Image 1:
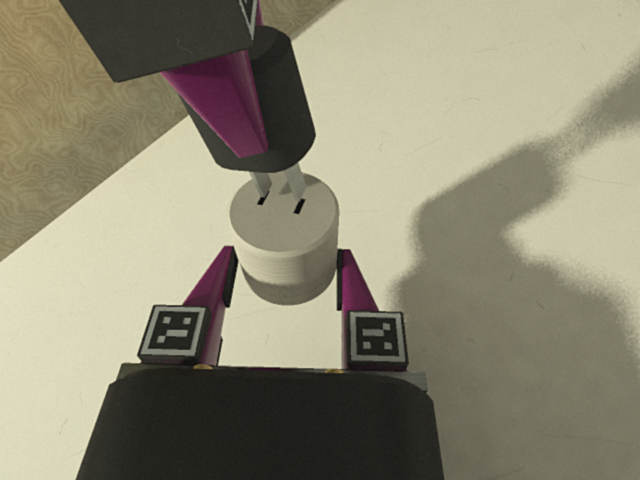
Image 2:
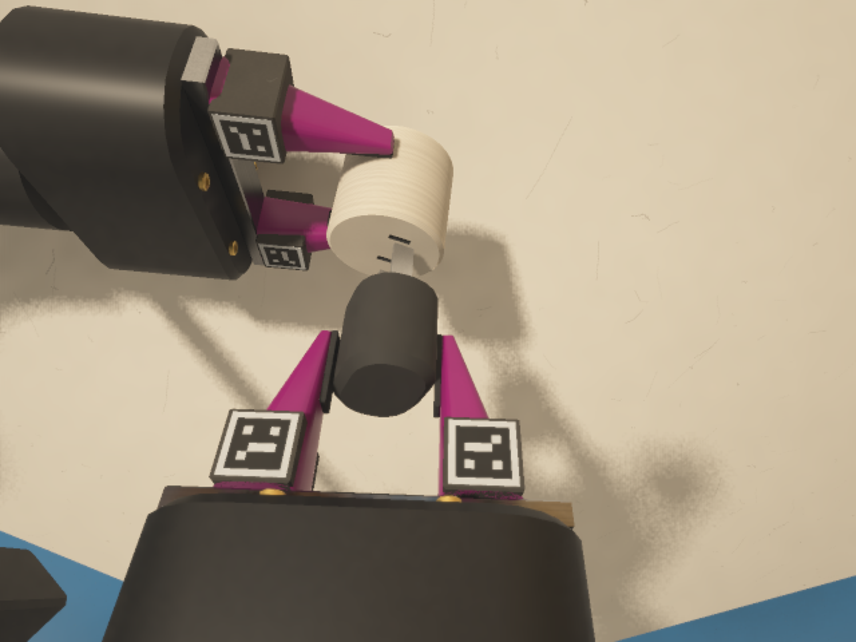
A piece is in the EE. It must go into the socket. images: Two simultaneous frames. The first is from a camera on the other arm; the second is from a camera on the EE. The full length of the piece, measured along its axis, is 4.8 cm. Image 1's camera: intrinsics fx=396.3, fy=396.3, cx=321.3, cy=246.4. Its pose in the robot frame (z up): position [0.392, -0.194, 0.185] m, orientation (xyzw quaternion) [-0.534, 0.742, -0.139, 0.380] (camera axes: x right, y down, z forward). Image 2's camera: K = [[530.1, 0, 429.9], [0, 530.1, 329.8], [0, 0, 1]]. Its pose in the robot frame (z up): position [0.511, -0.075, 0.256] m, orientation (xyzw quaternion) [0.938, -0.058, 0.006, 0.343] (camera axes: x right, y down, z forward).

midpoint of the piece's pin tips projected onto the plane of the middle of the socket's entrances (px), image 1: (284, 198)
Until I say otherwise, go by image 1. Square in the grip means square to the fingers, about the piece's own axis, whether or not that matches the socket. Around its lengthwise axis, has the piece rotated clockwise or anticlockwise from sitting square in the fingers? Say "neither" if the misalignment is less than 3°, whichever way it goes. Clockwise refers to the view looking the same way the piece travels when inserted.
clockwise
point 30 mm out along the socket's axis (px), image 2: (378, 336)
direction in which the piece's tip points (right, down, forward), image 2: [0.03, -0.79, 0.62]
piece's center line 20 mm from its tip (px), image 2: (390, 309)
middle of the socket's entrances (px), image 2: (393, 250)
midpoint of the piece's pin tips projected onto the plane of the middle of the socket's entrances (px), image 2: (397, 252)
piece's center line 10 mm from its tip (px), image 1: (274, 169)
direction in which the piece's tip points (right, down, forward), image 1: [0.22, 0.60, 0.77]
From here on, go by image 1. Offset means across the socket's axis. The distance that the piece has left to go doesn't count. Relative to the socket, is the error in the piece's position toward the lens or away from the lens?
Away from the lens
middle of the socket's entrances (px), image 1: (281, 201)
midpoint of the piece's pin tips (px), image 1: (283, 192)
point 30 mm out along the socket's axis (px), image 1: (271, 127)
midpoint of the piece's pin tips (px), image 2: (395, 260)
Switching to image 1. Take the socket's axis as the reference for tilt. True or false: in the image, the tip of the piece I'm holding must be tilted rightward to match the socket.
False
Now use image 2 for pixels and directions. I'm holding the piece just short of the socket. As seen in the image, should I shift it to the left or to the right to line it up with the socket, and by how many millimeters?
To the left, 1.4 mm
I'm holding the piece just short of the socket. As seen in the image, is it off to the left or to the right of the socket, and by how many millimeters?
To the right, 1.4 mm
